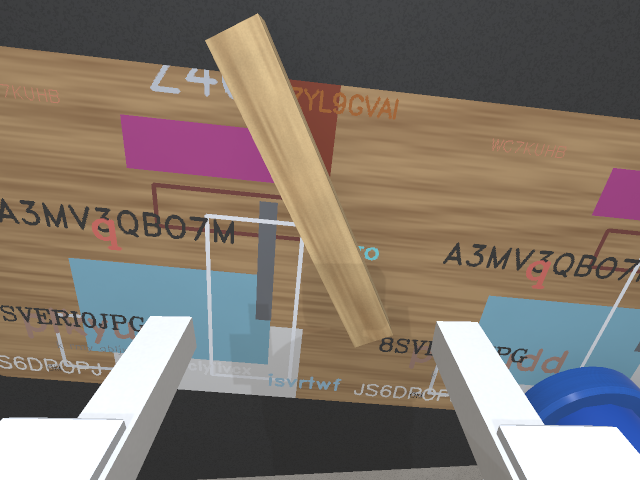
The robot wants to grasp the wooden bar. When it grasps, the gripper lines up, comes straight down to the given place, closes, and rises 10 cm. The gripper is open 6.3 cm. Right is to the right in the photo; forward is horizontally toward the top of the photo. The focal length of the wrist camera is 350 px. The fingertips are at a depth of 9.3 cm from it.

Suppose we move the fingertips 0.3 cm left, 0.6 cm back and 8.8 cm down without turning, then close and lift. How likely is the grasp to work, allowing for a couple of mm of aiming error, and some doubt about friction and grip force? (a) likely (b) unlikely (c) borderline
b

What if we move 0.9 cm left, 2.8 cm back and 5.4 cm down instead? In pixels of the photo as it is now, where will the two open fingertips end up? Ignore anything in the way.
(225, 300) and (368, 302)
